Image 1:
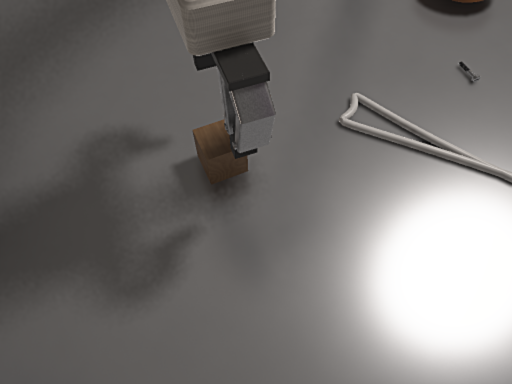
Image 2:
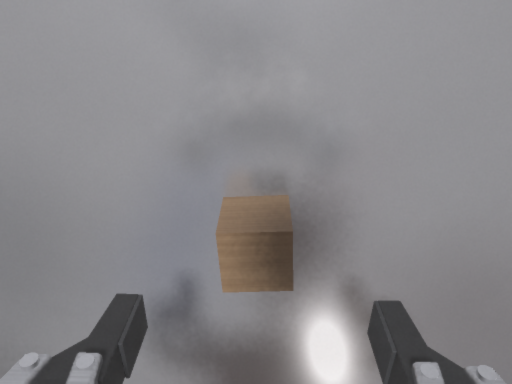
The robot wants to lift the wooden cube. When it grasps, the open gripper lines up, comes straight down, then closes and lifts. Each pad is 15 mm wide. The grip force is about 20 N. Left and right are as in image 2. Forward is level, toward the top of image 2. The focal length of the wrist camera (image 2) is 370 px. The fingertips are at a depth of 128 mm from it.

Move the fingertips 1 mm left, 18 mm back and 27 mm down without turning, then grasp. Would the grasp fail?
Yes

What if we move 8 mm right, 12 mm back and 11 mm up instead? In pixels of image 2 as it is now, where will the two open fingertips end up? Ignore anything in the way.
(165, 362) and (397, 368)

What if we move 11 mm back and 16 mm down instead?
(160, 301) and (356, 306)

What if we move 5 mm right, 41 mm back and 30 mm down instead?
(186, 327) and (352, 331)

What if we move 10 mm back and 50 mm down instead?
(178, 248) and (340, 252)

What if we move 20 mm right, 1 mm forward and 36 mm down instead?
(215, 248) and (395, 252)
